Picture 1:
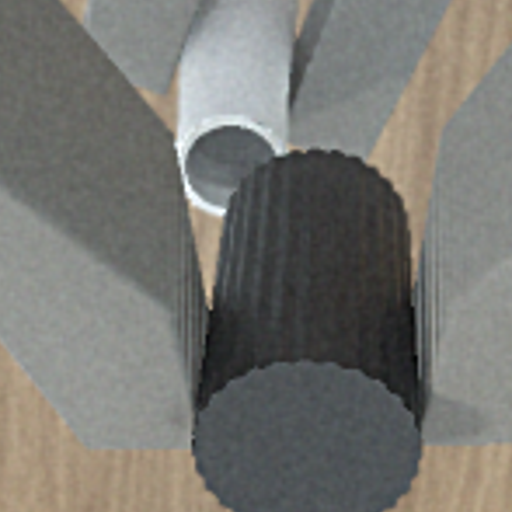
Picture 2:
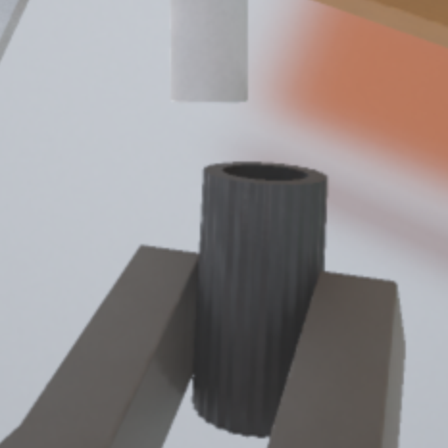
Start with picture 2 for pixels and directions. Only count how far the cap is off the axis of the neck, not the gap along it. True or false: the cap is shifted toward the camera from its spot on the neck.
True
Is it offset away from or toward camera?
Toward
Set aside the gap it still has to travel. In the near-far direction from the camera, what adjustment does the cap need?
Move it farther from the camera.
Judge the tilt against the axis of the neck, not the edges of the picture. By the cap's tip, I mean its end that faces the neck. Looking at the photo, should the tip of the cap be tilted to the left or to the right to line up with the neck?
To the left.
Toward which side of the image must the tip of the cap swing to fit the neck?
Left
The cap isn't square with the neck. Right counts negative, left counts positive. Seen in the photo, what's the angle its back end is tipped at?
3°
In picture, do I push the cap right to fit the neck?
No
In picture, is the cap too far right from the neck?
Yes
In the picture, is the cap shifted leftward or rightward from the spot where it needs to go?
It's shifted rightward.
